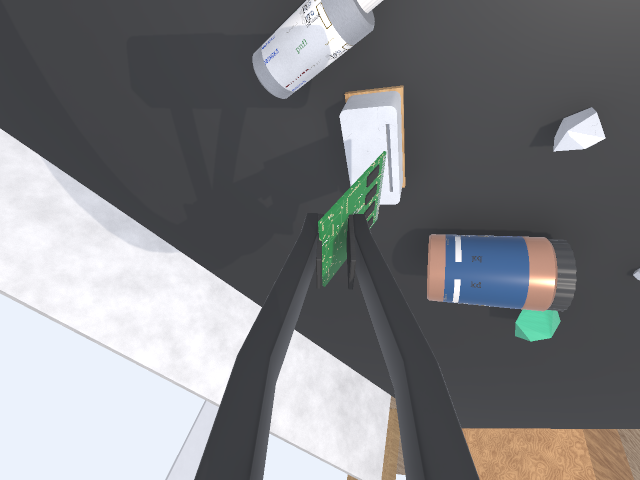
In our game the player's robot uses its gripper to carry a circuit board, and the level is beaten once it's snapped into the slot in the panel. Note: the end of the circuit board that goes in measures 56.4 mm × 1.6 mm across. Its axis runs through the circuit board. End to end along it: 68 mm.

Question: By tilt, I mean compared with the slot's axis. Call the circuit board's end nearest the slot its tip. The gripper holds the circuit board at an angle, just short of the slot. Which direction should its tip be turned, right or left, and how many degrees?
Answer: Left, 19 degrees

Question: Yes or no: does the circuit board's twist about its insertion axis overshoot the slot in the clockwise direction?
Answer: Yes

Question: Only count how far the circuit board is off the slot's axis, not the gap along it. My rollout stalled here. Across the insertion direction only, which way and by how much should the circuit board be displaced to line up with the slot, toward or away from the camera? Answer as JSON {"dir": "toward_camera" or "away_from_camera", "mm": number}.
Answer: {"dir": "away_from_camera", "mm": 6.1}

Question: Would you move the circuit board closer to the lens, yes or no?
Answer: No

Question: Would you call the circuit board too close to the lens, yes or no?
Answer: Yes

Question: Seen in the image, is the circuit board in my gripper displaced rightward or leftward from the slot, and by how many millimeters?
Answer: Leftward, 1.6 mm

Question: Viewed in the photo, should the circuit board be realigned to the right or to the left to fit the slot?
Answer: Right

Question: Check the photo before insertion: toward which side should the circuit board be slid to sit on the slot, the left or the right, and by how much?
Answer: The right, 1.6 mm

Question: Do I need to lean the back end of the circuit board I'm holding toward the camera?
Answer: Yes.

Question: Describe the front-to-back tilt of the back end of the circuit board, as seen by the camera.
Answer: Leaning away from the camera

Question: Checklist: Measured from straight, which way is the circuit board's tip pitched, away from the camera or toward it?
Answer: The tip is pitched 6° toward the camera.
